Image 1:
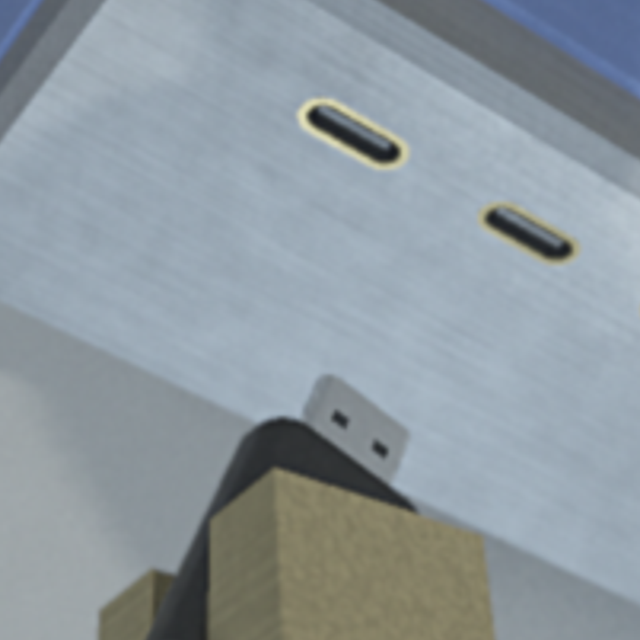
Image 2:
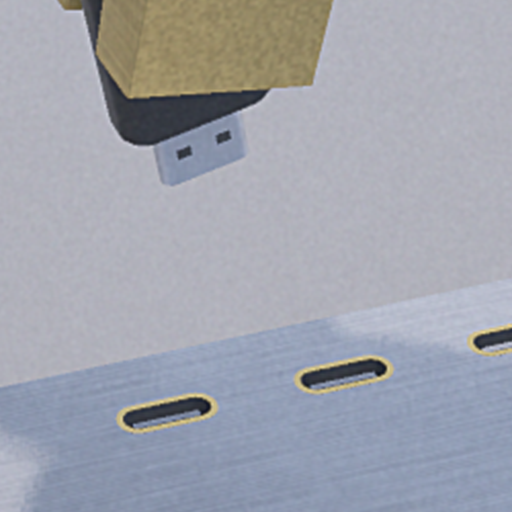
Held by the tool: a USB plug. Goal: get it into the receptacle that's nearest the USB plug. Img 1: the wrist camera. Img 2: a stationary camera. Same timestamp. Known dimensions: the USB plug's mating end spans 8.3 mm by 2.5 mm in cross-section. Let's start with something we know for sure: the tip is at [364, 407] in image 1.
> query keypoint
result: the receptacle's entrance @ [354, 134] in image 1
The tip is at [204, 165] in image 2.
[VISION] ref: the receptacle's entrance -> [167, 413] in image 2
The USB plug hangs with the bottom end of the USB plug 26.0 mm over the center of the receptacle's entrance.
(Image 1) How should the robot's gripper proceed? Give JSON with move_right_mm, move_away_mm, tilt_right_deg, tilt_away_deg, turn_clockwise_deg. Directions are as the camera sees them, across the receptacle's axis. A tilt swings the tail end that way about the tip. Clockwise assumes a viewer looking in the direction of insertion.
{"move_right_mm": -3.5, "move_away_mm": -0.4, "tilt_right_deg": 13, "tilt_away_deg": 5, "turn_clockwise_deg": 0}
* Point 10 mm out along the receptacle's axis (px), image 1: [340, 229]
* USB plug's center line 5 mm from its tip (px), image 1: [342, 458]
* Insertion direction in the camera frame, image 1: [0.13, -0.85, 0.52]
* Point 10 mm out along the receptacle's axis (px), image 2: [170, 328]
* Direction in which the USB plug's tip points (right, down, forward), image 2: [0.25, 0.64, 0.72]
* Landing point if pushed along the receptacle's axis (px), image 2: [193, 397]
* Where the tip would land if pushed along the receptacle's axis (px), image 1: [396, 143]

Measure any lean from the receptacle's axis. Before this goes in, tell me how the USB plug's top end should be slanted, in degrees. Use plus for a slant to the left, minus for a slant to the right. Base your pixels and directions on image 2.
-11°

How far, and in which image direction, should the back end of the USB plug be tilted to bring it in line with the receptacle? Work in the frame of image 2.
11° to the right
